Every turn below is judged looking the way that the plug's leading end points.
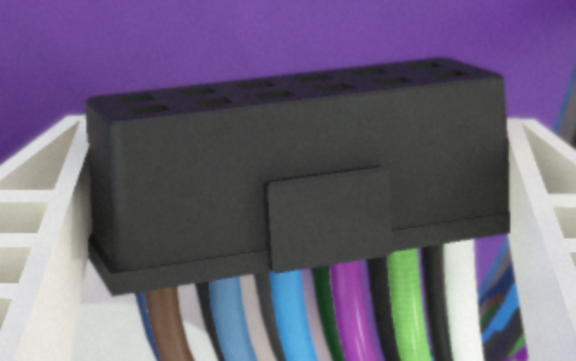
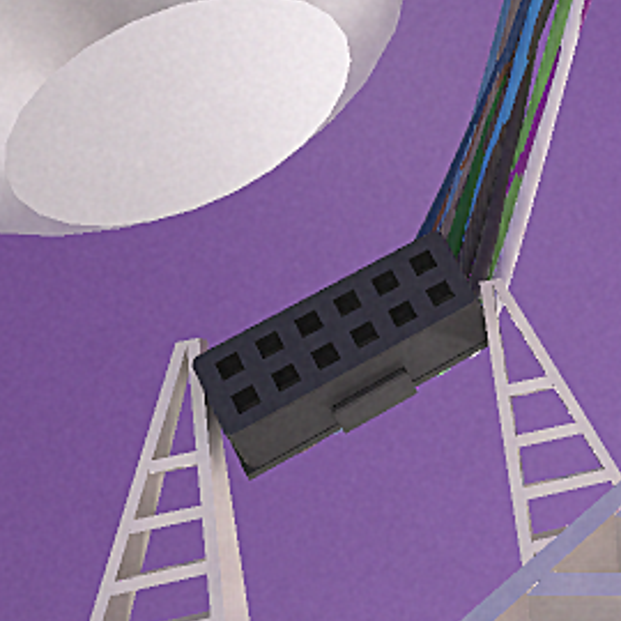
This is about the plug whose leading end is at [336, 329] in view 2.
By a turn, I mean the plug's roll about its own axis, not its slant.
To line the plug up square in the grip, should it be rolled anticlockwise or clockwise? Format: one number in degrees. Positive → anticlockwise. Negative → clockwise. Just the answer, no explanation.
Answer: 19
